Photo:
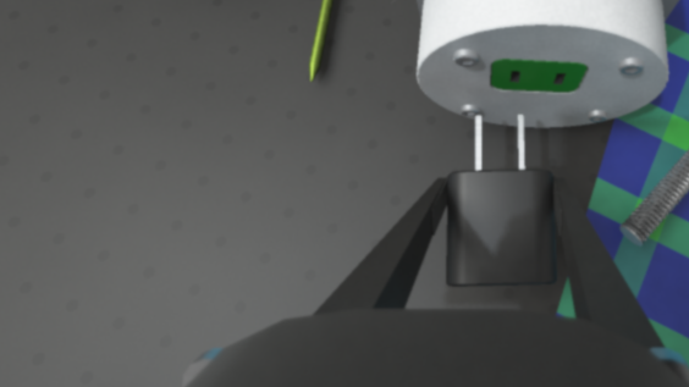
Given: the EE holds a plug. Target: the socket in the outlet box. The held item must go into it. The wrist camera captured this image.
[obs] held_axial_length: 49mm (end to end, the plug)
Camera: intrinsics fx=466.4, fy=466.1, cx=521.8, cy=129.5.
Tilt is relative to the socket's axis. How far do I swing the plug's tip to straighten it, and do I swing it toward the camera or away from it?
3°, away from the camera

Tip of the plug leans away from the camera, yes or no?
No

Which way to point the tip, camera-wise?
Away from the camera.

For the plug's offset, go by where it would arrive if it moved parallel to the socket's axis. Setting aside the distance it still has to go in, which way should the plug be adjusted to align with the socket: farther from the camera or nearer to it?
Nearer

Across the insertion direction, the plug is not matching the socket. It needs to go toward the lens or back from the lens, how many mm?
Toward the lens, 14 mm.

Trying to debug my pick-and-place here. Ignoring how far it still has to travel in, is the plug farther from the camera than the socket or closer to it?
Farther

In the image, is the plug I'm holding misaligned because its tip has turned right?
No

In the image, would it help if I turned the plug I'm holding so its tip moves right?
Yes

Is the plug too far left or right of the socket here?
left
